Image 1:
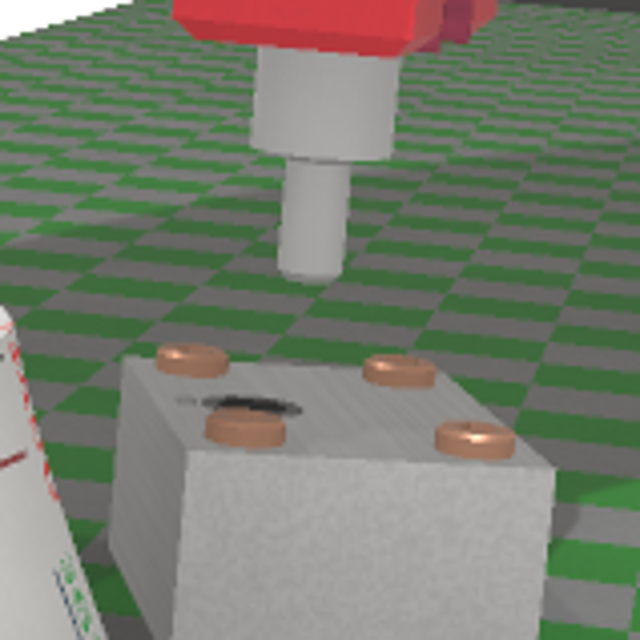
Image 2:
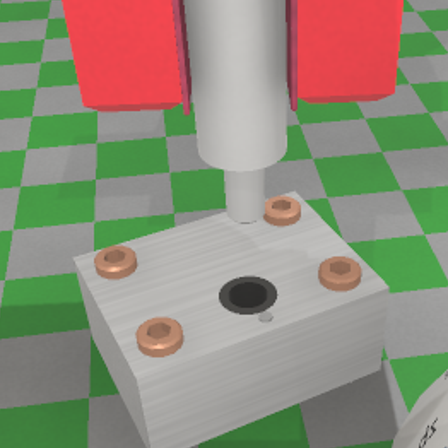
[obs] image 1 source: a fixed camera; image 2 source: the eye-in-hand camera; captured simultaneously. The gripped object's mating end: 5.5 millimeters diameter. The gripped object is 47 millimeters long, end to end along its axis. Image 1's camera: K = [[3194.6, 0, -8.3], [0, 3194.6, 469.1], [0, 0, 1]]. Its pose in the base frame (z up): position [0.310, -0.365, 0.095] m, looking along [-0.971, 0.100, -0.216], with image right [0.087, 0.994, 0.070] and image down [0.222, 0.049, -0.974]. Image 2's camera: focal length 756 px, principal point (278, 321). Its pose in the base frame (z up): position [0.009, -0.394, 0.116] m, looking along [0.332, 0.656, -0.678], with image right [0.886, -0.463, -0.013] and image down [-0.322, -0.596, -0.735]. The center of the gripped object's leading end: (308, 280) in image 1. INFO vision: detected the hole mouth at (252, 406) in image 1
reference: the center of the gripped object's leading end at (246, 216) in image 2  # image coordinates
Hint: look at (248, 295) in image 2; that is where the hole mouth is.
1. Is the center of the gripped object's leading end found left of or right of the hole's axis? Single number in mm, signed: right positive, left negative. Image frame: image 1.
3.8

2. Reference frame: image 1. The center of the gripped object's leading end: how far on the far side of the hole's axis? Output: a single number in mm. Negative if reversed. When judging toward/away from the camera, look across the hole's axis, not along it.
-1.2

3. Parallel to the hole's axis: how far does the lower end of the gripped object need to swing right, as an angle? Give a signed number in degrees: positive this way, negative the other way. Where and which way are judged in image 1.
0.0

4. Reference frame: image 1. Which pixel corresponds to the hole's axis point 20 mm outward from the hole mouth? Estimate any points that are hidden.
(273, 175)

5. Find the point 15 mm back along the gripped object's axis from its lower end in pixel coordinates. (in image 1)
(324, 103)

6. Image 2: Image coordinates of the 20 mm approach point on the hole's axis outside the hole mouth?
(241, 180)

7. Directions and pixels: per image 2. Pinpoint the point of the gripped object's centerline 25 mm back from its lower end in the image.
(237, 45)

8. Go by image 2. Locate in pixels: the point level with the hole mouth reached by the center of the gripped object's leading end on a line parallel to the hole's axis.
(249, 278)

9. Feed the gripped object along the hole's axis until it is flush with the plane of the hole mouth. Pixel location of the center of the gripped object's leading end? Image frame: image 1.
(296, 413)

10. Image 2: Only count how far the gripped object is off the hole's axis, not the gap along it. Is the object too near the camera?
No

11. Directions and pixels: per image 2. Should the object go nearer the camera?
Yes
